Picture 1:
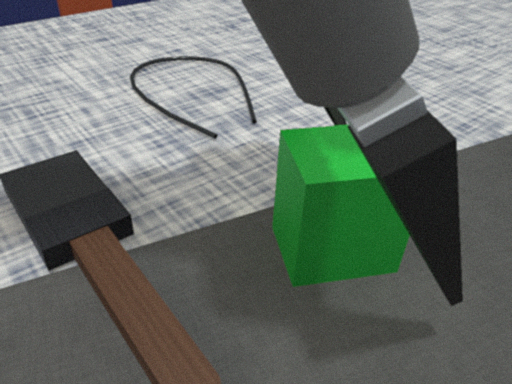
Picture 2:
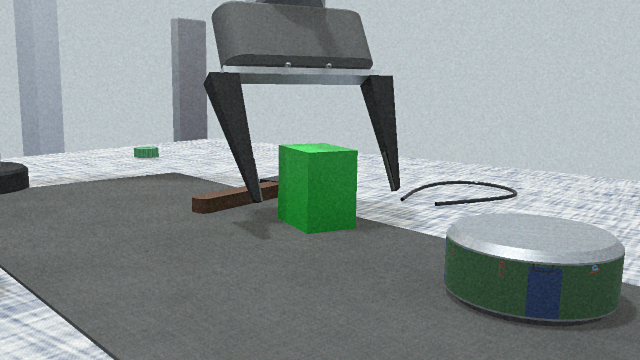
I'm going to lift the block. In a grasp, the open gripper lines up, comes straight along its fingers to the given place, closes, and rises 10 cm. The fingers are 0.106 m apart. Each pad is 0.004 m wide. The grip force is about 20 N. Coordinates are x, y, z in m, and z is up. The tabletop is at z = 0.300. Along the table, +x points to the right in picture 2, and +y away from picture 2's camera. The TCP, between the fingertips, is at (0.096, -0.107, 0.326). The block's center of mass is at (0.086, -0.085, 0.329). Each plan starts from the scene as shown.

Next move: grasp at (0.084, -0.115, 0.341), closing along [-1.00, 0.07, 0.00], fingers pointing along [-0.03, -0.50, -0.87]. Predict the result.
It slips out as the fingers close.

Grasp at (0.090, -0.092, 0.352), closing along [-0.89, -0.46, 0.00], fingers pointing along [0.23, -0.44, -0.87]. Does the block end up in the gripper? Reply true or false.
true

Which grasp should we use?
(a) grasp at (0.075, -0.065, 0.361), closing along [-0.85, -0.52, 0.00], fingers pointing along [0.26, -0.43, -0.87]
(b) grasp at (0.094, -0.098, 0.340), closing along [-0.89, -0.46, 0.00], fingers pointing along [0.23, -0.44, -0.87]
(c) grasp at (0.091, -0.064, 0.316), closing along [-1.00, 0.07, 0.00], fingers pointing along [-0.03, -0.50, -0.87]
(b)

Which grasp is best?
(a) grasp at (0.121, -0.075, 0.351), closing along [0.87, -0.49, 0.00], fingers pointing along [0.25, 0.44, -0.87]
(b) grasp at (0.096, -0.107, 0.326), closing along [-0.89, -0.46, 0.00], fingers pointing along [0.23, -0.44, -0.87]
(b)

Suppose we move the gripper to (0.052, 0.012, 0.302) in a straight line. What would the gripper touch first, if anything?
The paintbrush

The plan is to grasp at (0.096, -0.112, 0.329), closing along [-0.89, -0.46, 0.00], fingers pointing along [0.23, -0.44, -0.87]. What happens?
It's held firmly, and lifts cleanly.

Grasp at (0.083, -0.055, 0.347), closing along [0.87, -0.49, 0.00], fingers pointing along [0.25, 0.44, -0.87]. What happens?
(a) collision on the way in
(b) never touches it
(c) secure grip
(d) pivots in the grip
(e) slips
e

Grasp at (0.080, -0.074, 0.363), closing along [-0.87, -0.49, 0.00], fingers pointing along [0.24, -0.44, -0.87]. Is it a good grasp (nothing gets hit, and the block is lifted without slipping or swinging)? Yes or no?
No

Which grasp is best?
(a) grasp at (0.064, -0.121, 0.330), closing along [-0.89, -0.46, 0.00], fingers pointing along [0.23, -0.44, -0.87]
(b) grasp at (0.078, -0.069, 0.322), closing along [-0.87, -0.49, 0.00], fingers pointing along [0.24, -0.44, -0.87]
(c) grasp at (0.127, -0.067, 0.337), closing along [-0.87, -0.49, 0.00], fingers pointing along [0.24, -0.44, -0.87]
(b)
